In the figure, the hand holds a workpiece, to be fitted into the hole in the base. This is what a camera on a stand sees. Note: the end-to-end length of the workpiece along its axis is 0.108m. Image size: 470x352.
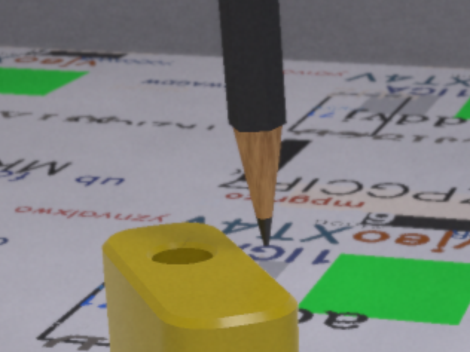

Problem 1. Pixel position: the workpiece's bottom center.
[266, 245]
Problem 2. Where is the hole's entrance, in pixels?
[182, 252]
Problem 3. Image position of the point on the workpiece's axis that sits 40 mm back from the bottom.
[250, 26]
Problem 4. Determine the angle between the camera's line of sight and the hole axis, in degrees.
72 degrees
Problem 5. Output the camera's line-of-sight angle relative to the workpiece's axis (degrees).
68 degrees
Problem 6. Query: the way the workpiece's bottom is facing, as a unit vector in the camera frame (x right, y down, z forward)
[0.03, 0.87, 0.49]
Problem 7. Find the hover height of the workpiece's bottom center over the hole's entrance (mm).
2 mm
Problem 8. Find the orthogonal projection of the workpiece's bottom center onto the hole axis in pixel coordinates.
[181, 245]
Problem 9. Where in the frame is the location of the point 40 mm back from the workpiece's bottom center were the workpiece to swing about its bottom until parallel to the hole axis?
[258, 22]
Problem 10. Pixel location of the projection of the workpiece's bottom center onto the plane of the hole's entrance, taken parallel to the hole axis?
[266, 252]
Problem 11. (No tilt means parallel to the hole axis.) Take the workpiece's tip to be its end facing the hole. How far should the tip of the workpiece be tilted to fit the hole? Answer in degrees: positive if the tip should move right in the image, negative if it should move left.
-2°
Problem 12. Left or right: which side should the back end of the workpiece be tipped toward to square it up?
Right
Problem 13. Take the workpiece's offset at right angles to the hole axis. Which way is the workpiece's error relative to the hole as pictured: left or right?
Right
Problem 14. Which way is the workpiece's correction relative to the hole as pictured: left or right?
Left
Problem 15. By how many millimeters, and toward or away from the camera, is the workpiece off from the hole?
2 mm toward the camera.
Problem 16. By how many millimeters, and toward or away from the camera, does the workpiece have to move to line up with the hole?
2 mm away from the camera.
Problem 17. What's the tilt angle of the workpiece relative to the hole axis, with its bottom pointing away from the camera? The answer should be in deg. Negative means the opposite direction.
4
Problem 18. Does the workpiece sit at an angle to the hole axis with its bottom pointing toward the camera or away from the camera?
Away
